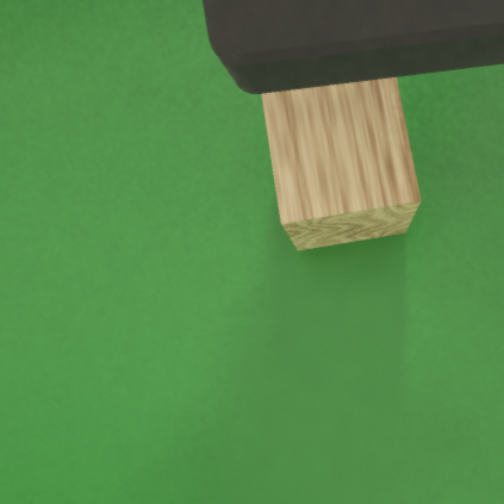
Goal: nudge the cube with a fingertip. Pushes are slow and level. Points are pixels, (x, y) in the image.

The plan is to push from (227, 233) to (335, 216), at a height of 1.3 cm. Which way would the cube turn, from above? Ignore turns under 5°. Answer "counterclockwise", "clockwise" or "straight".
counterclockwise
